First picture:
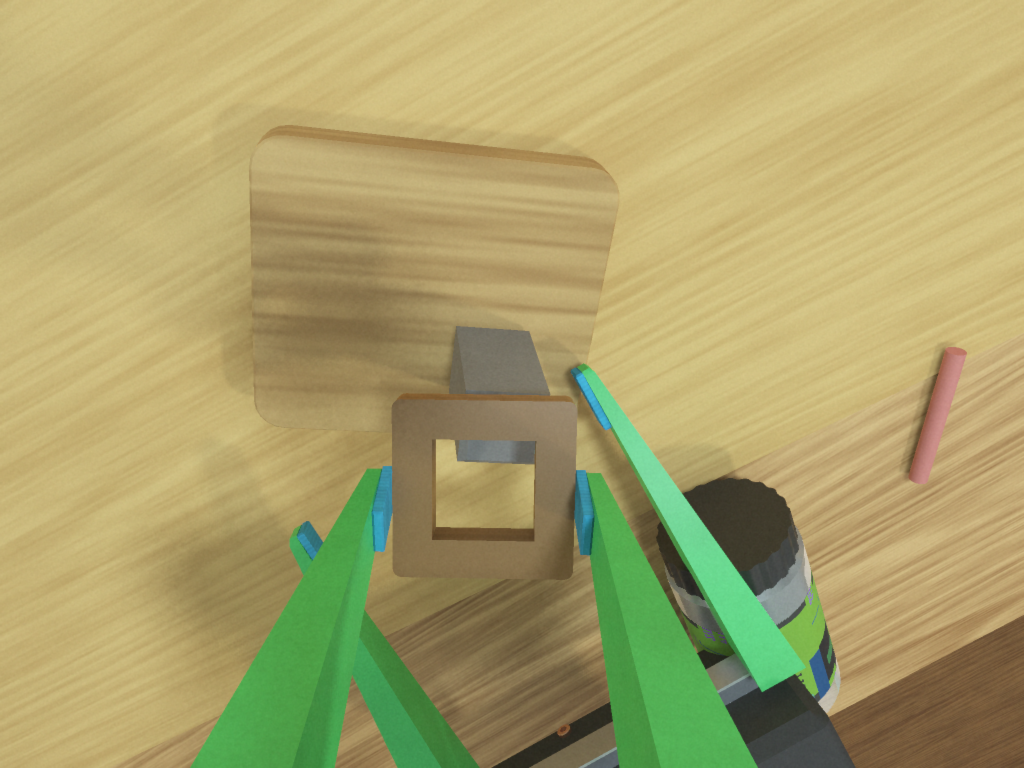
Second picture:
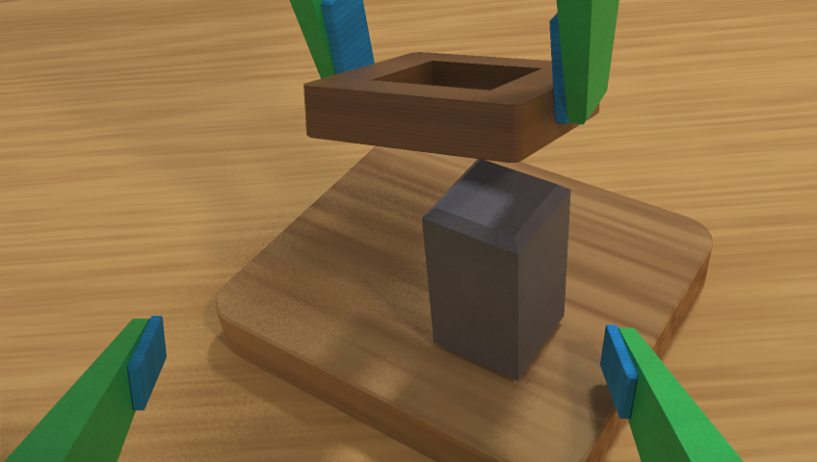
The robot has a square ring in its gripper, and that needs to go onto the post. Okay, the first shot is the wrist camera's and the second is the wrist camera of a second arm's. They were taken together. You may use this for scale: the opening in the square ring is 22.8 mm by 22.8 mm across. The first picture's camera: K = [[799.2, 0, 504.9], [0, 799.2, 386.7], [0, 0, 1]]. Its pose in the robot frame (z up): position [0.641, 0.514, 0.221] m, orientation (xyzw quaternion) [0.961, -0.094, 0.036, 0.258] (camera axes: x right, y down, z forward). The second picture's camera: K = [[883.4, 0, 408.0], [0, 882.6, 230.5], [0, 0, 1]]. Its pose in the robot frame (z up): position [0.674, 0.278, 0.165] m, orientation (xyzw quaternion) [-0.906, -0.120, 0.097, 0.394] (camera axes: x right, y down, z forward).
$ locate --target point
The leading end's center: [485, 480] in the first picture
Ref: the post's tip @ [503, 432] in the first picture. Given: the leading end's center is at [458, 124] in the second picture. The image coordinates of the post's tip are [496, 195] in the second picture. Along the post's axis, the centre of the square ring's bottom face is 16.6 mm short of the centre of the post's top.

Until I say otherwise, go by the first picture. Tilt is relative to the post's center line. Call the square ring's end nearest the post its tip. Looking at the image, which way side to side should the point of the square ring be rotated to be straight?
Left

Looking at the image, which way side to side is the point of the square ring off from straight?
Right

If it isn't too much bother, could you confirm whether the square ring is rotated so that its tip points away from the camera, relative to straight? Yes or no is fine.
Yes

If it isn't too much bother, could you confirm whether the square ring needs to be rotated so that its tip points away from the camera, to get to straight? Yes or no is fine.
No

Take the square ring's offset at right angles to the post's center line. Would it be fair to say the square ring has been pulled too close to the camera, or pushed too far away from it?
pushed

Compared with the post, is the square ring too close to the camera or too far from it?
Too far

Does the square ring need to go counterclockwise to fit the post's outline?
No

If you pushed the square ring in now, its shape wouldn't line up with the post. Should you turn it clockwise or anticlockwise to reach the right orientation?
Turn it clockwise.
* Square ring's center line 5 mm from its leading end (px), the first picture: [484, 486]
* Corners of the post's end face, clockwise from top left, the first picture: [473, 401], [542, 405], [532, 462], [466, 459]
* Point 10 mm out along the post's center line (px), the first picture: [508, 455]
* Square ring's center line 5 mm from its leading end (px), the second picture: [458, 96]
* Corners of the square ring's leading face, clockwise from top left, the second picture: [301, 137], [415, 95], [602, 112], [517, 164]
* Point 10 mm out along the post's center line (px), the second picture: [495, 154]
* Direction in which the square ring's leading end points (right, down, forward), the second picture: [0.02, 0.94, 0.34]
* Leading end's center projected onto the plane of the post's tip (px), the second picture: [462, 194]
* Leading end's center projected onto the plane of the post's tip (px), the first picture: [478, 441]

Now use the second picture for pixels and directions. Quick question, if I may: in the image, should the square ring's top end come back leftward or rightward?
It should come back 2° leftward.

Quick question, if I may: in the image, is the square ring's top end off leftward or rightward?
It is off 2° rightward.

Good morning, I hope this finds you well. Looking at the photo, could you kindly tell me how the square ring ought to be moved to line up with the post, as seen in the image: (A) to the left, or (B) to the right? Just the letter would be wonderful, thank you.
B

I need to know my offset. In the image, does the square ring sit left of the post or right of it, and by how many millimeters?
Left of it, 7 mm
